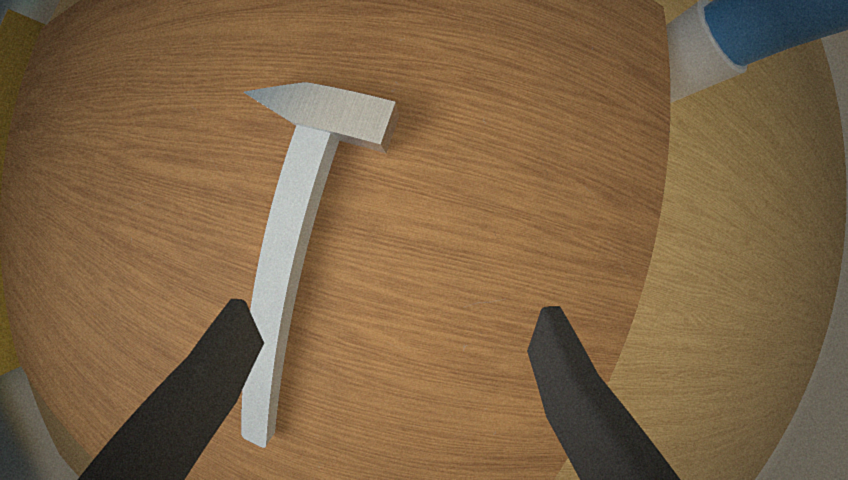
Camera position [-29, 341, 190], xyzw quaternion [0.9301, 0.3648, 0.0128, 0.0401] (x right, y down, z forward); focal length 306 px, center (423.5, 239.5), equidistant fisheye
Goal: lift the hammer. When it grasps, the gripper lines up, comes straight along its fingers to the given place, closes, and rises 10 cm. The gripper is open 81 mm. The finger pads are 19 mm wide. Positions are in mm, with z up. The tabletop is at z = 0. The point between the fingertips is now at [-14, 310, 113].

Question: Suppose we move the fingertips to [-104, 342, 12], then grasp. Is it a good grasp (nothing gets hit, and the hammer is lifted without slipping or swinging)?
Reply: Yes.

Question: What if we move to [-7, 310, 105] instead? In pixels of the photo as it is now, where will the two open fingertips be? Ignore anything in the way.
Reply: [283, 332] and [540, 336]

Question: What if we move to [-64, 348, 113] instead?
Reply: [224, 122] and [500, 107]

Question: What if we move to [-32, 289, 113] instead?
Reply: [194, 324] and [437, 346]

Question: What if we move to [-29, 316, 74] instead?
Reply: [285, 258] and [484, 261]

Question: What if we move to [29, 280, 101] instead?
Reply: [323, 437] and [533, 438]

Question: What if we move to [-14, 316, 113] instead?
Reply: [265, 310] and [548, 316]
